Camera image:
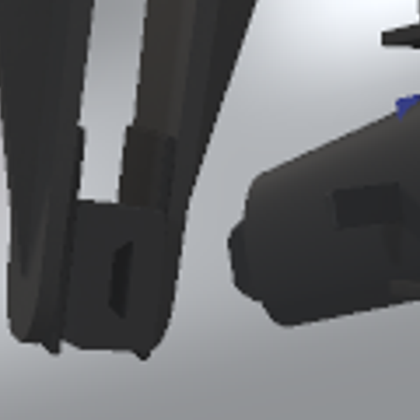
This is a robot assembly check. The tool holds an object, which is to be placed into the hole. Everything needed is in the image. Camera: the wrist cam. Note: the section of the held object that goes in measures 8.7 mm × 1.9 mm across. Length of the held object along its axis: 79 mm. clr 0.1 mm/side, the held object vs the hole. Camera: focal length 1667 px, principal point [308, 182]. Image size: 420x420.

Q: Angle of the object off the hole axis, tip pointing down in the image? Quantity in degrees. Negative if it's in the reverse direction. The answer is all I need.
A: 11
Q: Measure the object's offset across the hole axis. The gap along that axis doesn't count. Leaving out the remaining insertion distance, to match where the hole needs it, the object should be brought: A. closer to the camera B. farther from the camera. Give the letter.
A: A
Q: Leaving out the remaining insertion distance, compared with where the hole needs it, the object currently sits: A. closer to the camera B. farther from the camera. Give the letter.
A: B
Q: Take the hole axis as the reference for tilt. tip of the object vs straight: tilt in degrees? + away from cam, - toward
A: +3°
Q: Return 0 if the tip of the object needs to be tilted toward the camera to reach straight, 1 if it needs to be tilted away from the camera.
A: 0
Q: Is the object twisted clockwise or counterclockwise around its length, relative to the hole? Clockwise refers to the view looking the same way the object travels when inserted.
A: Counterclockwise
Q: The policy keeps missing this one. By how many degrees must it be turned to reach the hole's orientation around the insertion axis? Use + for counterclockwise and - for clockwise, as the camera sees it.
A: -11°
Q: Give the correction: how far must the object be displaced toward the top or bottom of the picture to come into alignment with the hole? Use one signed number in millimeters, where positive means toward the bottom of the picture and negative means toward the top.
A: +5.3 mm
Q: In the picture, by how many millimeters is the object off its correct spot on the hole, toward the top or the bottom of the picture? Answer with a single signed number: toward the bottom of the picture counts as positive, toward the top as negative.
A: -5.3 mm
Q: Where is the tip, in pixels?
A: [237, 262]
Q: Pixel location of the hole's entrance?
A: [120, 279]
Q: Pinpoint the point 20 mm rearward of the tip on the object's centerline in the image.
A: [309, 238]
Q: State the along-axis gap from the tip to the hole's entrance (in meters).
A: 0.0232
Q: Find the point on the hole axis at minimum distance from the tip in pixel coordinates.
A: [182, 300]
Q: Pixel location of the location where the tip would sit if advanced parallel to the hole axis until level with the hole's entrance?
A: [170, 246]
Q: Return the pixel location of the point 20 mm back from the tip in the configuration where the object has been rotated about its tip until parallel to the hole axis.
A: [310, 280]
